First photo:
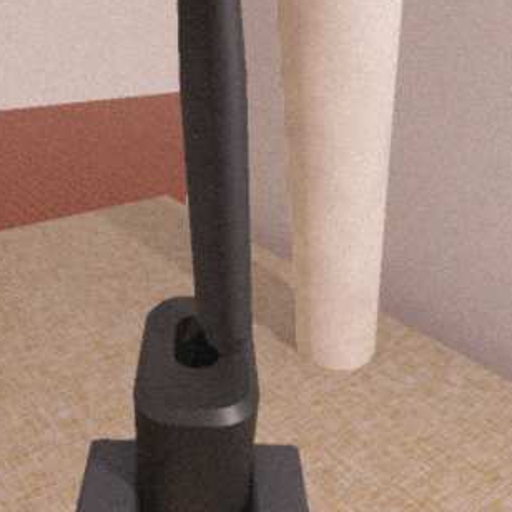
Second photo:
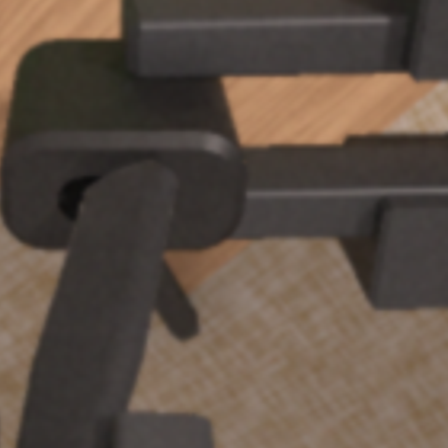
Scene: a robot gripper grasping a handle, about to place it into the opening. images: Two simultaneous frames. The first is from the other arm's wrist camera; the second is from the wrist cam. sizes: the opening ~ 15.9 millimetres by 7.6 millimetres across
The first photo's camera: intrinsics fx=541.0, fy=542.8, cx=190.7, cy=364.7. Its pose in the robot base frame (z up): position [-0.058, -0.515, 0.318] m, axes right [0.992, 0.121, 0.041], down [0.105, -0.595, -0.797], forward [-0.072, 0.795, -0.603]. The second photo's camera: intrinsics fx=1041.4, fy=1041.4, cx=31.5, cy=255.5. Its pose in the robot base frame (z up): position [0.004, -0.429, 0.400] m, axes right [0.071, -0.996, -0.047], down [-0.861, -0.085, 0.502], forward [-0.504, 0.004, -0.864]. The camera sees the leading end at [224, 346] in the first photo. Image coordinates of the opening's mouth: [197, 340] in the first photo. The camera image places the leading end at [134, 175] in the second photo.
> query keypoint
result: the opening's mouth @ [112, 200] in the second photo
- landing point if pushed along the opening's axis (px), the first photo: [224, 350]
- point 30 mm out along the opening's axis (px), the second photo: [116, 320]
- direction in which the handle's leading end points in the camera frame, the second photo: [0.21, -0.59, 0.78]
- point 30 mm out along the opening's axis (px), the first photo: [202, 157]
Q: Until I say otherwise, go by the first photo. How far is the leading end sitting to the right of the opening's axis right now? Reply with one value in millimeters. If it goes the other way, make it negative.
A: 4.6
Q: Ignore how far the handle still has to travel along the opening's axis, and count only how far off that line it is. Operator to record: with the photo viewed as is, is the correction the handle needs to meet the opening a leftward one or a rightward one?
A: Leftward
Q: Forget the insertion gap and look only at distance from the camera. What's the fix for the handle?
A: Move it away from the camera.
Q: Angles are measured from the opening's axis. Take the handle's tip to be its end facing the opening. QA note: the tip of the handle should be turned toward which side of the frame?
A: Left
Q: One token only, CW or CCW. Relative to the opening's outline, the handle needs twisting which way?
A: CW
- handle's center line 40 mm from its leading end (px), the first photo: [210, 68]
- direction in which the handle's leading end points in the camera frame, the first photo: [0.07, 0.89, 0.45]
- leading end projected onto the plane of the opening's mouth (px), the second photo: [134, 172]
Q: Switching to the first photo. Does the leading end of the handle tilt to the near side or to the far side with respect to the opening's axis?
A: near side
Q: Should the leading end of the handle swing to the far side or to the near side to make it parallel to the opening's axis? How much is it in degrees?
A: far side, 9.5°
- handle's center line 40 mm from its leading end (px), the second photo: [85, 367]
